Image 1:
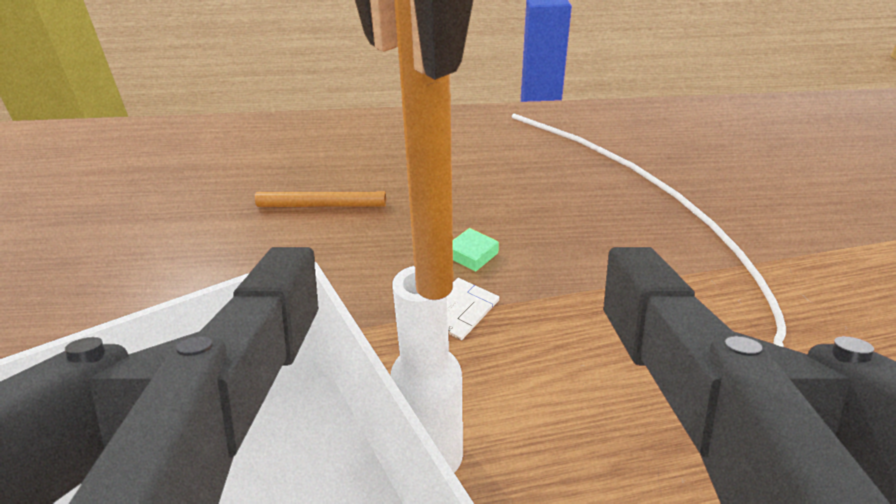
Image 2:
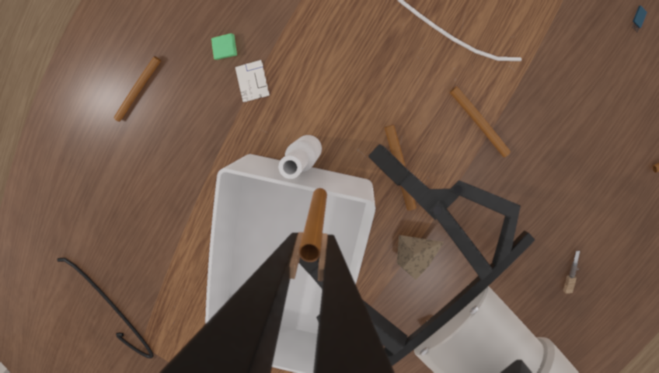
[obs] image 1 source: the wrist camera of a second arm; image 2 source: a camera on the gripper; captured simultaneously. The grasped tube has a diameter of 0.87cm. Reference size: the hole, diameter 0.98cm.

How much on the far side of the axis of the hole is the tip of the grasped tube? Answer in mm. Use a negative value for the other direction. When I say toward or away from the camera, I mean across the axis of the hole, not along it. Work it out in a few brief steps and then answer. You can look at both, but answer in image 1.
Image 1: tip at (434, 286), hole at (419, 282)
Image 2: tip at (320, 194), hole at (290, 167)
Let g be the gap along the axis, d the offset away from image 1's camera, and s the offset to the right in image 1
s ≈ 3.7 mm
In image 1 it looks -1.1 mm out along the axis: 0.75 g + 0.66 d - 0.01 s = -1.1
In image 2 it looks 24.1 mm across the axis (right is positive): -0.99 d - 0.1 s = 24.1
Solving: g = 20.3 mm, d = -24.7 mm
Answer: -24.7
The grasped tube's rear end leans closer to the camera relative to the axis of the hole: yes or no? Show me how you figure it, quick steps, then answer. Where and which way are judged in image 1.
If it were straight, the grasped tube would be seen about 48° from end-on
It's seen about 44° from end-on
Its rear end leans 48 - 44 = 4° closer to the camera, so its tip points farther from the camera
Answer: Yes
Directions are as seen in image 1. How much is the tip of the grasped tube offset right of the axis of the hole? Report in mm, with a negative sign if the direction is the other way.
3.7
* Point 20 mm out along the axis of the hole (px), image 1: (415, 225)
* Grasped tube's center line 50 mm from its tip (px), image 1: (425, 84)
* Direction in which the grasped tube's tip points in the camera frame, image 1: [0.02, 0.74, 0.67]
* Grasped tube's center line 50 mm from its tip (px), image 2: (314, 227)
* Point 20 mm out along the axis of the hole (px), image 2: (283, 173)
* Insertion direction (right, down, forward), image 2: [0.08, -0.25, 0.97]
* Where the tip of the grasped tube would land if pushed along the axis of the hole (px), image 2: (323, 186)
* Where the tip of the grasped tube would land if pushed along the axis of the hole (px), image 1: (437, 346)
